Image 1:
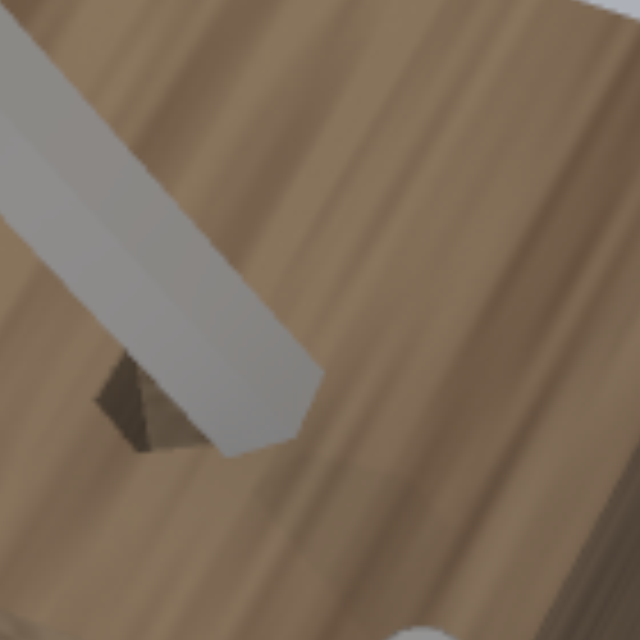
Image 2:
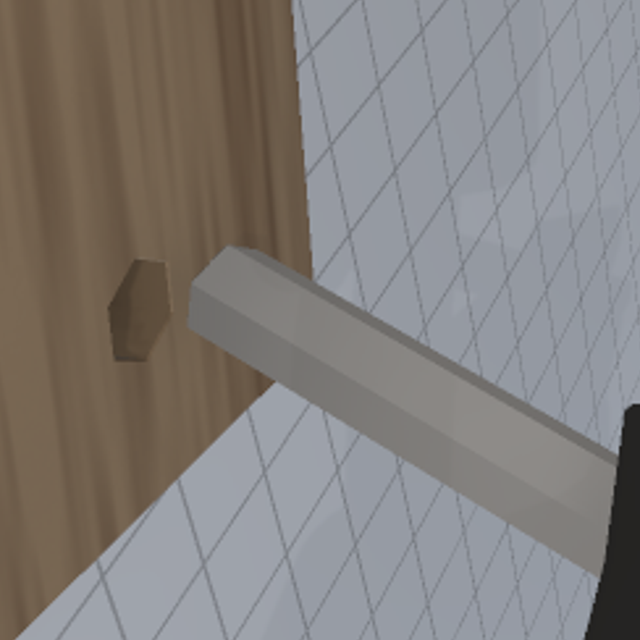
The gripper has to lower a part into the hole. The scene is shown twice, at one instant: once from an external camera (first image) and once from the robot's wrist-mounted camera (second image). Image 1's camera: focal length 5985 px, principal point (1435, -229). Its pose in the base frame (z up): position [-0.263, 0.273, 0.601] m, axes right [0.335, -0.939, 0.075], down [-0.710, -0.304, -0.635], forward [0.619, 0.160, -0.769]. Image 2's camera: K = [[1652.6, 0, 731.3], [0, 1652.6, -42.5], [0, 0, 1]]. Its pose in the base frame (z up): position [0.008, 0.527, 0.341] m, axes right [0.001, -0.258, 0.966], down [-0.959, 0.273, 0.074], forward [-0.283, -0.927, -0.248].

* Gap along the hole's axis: 3.9 mm
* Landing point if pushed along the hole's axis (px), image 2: (184, 281)
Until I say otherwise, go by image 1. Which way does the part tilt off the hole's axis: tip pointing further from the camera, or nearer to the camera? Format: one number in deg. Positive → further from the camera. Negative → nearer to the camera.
1.9
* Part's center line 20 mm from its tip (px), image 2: (375, 377)
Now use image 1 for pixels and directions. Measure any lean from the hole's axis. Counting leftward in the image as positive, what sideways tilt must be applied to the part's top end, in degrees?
-19.2°
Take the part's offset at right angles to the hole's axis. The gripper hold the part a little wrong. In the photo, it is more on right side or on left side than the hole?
Right side
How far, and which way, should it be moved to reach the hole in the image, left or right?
5.5 mm left
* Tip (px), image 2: (220, 286)
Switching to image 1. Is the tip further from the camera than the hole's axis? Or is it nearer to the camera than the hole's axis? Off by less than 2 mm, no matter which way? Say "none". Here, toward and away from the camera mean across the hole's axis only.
Nearer
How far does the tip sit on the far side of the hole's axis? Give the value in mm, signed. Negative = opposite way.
-4.3
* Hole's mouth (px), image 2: (141, 310)
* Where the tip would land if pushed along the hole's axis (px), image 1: (263, 428)
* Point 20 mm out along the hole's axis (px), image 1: (148, 221)
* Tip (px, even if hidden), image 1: (259, 396)
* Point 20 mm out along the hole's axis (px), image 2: (334, 338)
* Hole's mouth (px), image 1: (174, 390)
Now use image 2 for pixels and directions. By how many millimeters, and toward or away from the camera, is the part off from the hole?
6.2 mm away from the camera.
